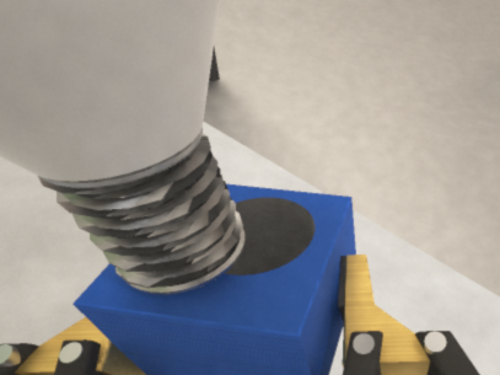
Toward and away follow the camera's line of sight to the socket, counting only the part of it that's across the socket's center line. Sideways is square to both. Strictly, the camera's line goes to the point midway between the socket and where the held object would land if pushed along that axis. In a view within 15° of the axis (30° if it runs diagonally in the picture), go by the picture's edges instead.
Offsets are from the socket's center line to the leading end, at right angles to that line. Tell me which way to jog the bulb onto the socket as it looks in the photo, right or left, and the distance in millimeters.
Right, 14.9 millimeters

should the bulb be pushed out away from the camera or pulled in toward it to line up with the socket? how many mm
pushed out away from the camera, 1.4 mm

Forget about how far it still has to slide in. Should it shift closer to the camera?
No
